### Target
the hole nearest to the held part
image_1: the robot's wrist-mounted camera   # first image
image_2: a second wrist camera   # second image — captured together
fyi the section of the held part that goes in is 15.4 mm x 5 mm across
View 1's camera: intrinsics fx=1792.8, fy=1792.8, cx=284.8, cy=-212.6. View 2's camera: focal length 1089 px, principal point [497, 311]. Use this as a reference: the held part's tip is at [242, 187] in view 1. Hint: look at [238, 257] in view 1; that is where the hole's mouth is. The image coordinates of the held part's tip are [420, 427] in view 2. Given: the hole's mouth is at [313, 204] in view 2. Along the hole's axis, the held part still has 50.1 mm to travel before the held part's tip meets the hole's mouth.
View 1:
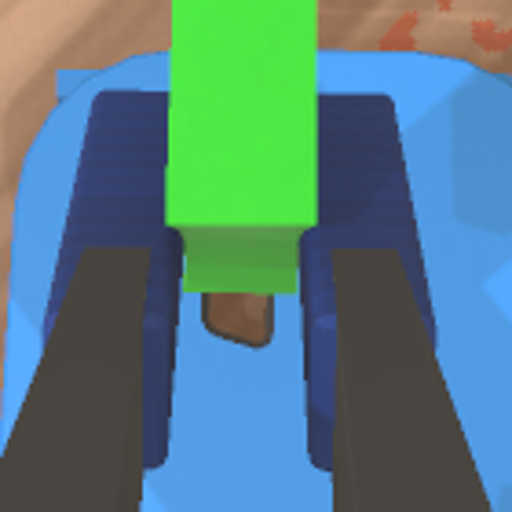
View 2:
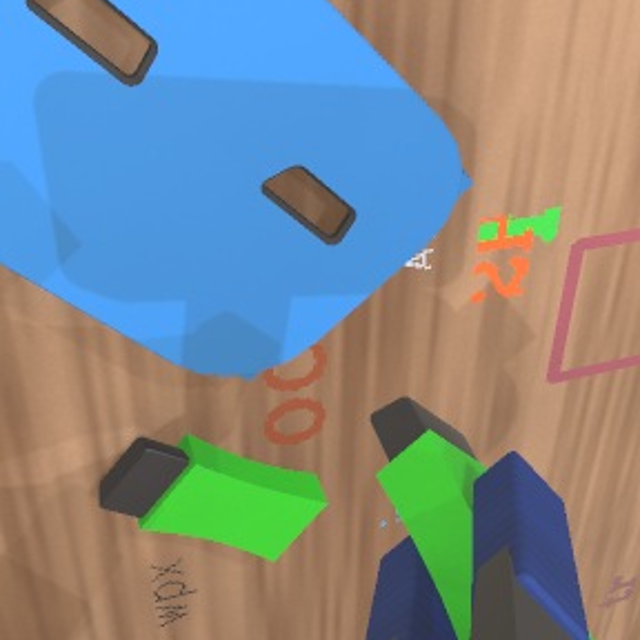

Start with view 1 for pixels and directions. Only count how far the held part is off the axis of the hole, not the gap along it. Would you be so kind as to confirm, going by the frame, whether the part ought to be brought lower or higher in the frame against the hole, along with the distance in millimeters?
Higher, 1.4 mm
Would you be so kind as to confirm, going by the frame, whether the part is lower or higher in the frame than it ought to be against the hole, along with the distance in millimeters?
Lower, 1.4 mm
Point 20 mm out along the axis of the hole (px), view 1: [238, 228]
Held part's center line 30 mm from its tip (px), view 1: [242, 99]
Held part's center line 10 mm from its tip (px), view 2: [451, 488]
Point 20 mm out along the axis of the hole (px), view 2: [353, 282]
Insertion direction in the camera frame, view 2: [-0.40, -0.61, 0.69]
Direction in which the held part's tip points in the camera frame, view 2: [-0.40, -0.61, 0.68]
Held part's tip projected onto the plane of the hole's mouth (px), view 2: [305, 201]
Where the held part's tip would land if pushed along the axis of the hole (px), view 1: [241, 271]
